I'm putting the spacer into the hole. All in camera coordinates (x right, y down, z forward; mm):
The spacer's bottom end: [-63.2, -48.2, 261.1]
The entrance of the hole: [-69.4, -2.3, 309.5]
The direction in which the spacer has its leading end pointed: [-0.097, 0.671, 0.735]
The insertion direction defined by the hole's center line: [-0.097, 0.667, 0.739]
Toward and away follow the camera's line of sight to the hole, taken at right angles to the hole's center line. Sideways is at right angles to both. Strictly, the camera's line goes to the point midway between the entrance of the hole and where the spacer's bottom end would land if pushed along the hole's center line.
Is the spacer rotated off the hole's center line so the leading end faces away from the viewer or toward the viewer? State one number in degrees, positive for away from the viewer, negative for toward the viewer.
0
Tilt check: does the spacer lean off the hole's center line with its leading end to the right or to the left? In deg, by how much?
0°
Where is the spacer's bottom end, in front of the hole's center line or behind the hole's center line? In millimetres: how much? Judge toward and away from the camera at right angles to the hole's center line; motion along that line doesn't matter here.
Behind, 1.6 mm
